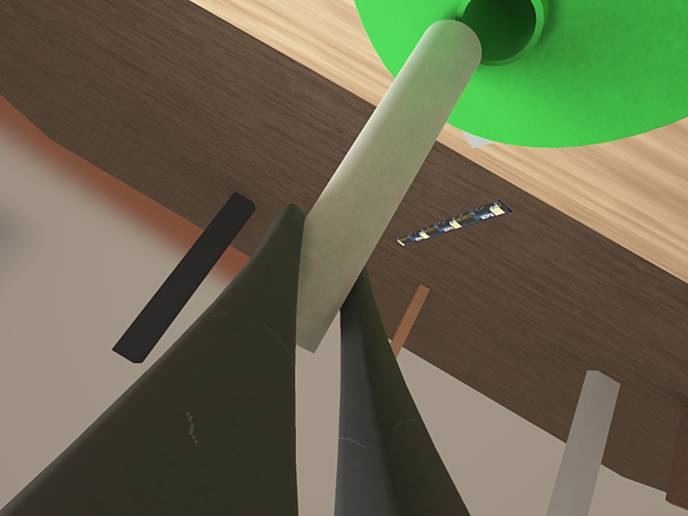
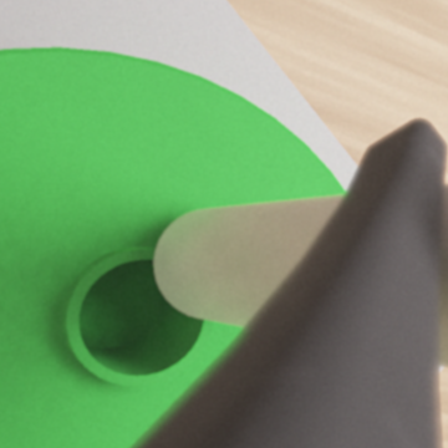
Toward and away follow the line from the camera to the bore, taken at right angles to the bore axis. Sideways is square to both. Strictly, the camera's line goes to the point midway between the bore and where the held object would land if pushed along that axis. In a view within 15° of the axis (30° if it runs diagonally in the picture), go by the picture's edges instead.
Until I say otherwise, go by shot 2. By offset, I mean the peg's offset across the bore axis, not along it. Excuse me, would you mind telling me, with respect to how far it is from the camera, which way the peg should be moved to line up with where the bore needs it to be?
Nearer the camera
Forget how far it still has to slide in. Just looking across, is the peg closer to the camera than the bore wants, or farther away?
farther away
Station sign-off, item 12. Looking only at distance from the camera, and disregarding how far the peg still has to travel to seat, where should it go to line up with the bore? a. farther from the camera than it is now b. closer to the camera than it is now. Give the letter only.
b
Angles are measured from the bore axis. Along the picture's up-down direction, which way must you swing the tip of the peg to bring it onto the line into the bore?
Upward
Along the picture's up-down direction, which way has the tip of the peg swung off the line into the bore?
Downward
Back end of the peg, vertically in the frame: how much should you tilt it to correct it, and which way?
5°, down
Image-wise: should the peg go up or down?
Down
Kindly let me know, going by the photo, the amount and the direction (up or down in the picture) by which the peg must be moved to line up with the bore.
Down, 13.4 mm
